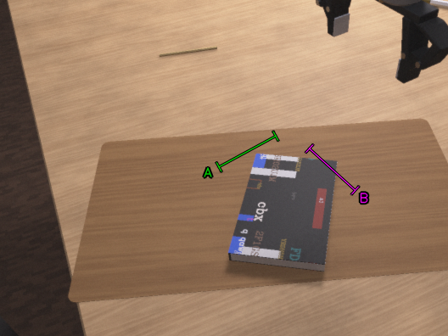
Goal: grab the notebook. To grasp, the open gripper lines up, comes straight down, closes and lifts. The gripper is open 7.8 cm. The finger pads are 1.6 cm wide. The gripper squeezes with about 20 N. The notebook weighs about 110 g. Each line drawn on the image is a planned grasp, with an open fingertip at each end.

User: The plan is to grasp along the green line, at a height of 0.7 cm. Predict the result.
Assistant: The fingers miss it, and close on air.
